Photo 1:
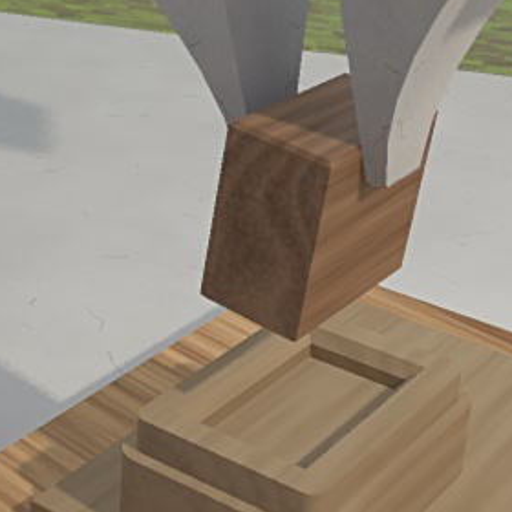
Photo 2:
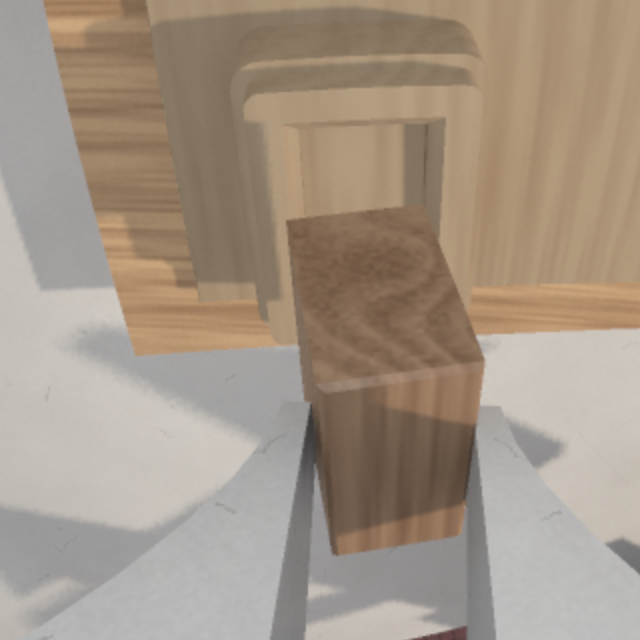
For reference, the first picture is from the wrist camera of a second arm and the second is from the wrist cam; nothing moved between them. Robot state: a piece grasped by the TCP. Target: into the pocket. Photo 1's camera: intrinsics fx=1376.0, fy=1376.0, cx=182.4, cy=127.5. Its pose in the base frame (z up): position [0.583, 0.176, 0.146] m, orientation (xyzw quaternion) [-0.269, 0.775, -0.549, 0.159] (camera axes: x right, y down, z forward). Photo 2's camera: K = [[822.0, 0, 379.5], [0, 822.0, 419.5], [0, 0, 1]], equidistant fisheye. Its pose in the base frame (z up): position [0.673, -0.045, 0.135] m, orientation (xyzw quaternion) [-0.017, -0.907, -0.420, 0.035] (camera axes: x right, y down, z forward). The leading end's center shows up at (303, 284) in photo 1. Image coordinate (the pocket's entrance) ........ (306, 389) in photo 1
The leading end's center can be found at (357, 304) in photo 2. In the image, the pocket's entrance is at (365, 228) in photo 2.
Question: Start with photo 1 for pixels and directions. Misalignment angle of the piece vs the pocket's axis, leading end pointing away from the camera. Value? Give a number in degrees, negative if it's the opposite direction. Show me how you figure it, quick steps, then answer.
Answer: If it were straight, the piece would be seen about 64° from end-on
It's seen about 61° from end-on
Its back end leans 64 - 61 = 3° closer to the camera, so its leading end points farther from the camera
Answer: +3
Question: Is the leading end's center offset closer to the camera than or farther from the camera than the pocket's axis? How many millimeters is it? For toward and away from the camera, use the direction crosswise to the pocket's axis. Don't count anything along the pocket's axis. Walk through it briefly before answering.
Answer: Photo 1: leading end at (303, 284), pocket at (306, 389)
Photo 2: leading end at (357, 304), pocket at (365, 228)
Let g be the gap along the axis, d the offset away from photo 1's camera, and s the offset to the right in photo 1
s ≈ -1.8 mm
In photo 1 it looks 14.5 mm out along the axis: 0.86 g + 0.51 d = 14.5
In photo 2 it looks 9.4 mm out along the axis: 0.59 g - 0.73 d - 0.34 s = 9.4
Solving: g = 16.2 mm, d = 1.1 mm
Answer: 1.1 mm farther
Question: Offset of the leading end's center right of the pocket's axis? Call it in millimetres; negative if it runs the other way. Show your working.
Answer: Leading end at (303, 284), pocket at (306, 389)
Gap along the axis ≈ 16.2 mm
Pushed straight in, it lands at (294, 384)
Its miss has a component of 12.4 px left
Scale that way ≈ 6.94 px/mm
Offset = 12.4 / 6.94 = 1.8 mm
Answer: -1.8
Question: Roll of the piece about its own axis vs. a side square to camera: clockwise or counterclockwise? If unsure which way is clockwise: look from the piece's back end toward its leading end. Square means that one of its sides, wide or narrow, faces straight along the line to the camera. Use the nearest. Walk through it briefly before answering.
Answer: Across its leading end, its midline runs from (262, 264) to (346, 304)
Square to the camera, that would run from (254, 273) to (353, 294)
So it's rolled about 26° clockwise
Answer: Clockwise
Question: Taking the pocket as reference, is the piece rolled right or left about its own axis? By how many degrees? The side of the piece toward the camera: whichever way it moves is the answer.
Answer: 0 deg
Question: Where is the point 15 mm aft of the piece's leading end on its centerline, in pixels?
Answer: (322, 190)
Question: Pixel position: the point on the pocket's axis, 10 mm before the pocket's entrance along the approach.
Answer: (312, 328)
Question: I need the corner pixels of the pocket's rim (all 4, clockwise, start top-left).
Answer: (197, 412), (311, 331), (407, 368), (300, 457)
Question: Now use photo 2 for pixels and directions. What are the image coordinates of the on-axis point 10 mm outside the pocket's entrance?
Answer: (370, 273)
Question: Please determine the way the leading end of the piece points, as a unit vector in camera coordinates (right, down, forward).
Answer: [-0.19, -0.75, 0.64]
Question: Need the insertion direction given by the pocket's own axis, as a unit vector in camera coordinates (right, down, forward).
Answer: [-0.08, -0.76, 0.64]
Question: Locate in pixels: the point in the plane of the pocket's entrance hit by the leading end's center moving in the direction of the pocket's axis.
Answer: (350, 228)
